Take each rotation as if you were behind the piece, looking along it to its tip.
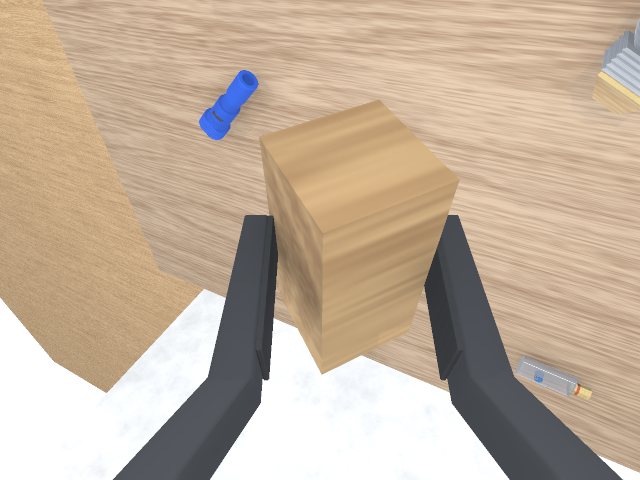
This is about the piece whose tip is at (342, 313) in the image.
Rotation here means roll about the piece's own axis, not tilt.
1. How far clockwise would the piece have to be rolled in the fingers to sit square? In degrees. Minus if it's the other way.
27
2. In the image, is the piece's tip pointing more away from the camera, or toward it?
away
